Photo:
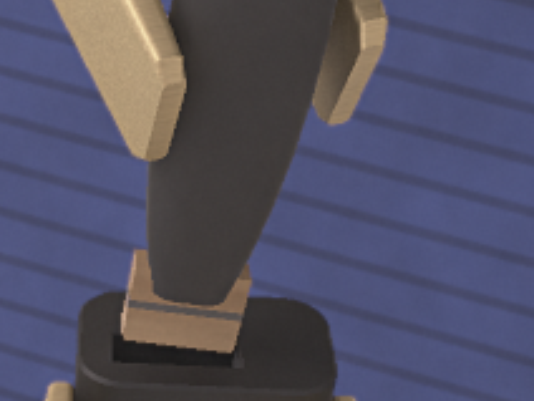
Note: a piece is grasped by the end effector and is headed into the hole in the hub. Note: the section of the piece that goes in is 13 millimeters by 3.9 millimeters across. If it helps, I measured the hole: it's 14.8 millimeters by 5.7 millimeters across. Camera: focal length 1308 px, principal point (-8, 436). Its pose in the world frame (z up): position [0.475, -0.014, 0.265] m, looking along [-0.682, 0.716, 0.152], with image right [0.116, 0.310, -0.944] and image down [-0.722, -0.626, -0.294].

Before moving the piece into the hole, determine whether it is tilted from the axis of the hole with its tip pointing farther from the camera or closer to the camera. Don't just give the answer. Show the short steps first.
Tip at (176, 337)
30 mm back along its center line: (232, 94)
If it were straight, that would be at (203, 100)
The difference has a component of 10.0 px farther from the camera
At about 4.48 px/mm, that's 10.0 / 4.48 = 2.2 mm
Its tail end leans asin(2.2 / 30) = 4° that way, so its tip points closer to the camera
Answer: Closer
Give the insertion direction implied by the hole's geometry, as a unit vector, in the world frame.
[-0.99, 0.00, -0.12]
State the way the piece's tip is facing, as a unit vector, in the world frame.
[-1.00, -0.09, -0.04]
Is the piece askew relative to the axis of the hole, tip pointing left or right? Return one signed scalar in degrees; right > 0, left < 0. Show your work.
Tip at (176, 337)
30 mm back along its center line: (232, 94)
If it were straight, that would be at (203, 100)
The difference has a component of 28.4 px right
At about 9.88 px/mm, that's 28.4 / 9.88 = 2.9 mm
Its tail end leans asin(2.9 / 30) = 6° that way, so its tip points left
Answer: -6
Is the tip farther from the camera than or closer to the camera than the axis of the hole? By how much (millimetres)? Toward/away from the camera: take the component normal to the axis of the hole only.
Farther, 0.4 mm
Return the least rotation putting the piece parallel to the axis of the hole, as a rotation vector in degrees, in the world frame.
[1, -5, -5]
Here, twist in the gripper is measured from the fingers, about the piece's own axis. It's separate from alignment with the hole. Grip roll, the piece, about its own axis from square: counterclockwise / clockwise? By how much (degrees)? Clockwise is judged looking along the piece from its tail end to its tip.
Clockwise, 18°
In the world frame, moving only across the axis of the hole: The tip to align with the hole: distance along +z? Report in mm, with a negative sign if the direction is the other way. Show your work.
Move right ≈ 0.0 mm, along [0.12, 0.14, -0.98]
Move farther from the camera ≈ -0.4 mm, along [-0.02, 0.99, 0.14]
z: 0.0 × -0.98 + -0.4 × 0.14 = -0.1 mm
Answer: -0.1
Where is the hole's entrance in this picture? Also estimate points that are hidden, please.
(175, 348)
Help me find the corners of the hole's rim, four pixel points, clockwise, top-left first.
(112, 331), (237, 336), (240, 366), (111, 360)
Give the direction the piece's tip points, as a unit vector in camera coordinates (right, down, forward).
[-0.11, 0.79, 0.61]
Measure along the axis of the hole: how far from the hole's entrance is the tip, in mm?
1.3 mm
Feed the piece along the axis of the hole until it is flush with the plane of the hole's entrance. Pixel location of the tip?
(175, 346)
